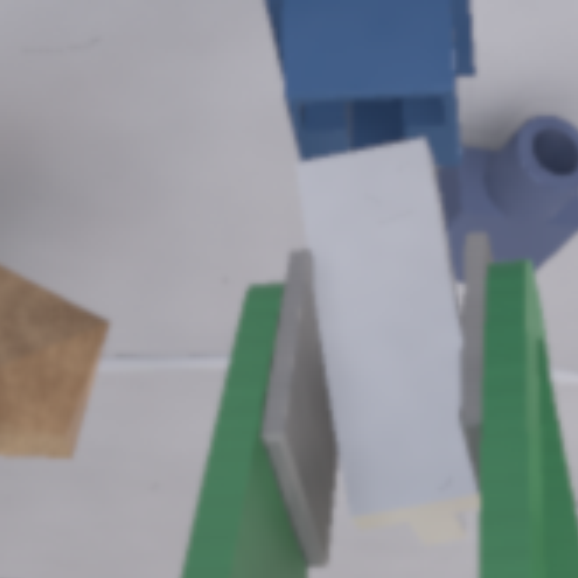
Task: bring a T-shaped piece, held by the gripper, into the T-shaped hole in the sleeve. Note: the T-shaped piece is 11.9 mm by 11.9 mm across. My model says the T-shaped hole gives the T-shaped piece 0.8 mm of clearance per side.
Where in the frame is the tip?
(373, 179)
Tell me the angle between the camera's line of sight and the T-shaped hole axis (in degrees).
62°
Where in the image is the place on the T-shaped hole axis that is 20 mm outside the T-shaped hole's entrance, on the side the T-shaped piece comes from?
(385, 326)
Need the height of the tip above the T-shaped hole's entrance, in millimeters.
6.7 mm
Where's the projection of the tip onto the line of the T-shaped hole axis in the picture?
(378, 196)
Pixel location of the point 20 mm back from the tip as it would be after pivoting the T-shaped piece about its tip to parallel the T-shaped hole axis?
(383, 380)
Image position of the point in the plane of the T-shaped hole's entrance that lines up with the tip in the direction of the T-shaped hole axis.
(370, 116)
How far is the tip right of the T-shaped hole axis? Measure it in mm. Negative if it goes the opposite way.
-0.4
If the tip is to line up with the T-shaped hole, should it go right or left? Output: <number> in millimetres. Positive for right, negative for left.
0.4
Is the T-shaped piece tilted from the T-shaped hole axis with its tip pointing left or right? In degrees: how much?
Left, 6°
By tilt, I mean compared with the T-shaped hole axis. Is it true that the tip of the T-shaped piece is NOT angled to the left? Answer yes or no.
no
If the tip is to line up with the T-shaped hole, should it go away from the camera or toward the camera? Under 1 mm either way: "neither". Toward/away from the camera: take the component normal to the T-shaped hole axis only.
Away
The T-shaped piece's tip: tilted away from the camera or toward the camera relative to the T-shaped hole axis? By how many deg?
Away, 1°
